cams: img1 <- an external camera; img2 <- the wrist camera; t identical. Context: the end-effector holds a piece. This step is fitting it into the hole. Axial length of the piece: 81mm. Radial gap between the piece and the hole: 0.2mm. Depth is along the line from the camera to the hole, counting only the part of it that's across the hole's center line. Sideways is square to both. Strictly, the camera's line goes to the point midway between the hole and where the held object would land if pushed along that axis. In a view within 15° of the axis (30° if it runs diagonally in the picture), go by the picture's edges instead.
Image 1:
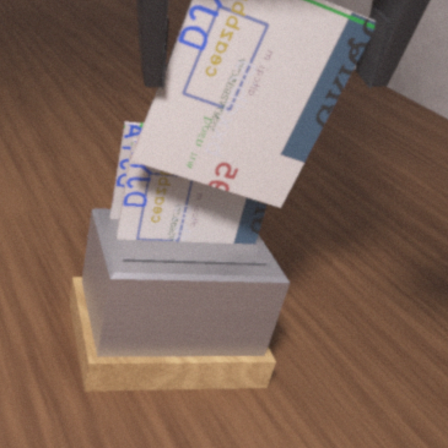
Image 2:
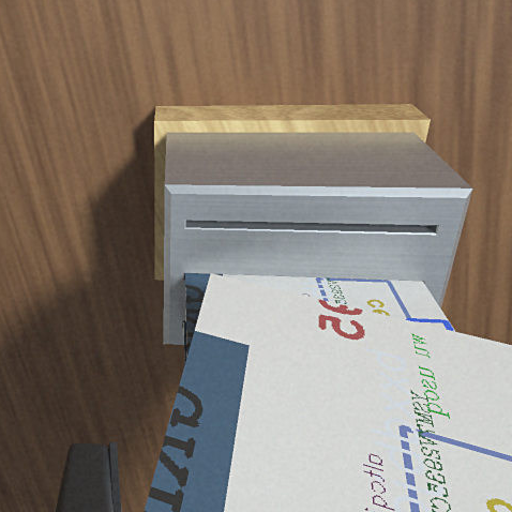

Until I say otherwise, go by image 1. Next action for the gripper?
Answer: Tilt the piece's rear end 11° left and 5° to the near side, pivoting on its leading end. Roll it 6° counterclockwise, as seen from its rear end. Shift the piece 4.0 mm right and 1.4 mm to the far side. Then slide it straight in.
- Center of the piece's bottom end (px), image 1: [207, 184]
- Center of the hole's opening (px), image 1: [197, 261]
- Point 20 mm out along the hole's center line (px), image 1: [207, 223]
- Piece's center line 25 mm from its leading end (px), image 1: [232, 129]
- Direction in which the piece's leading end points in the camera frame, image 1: [-0.35, 0.82, 0.46]
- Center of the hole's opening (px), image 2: [307, 227]
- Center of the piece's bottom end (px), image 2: [360, 312]
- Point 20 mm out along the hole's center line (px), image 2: [323, 265]
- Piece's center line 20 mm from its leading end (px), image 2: [366, 374]
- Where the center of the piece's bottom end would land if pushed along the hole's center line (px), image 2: [322, 228]
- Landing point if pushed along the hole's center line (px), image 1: [188, 261]
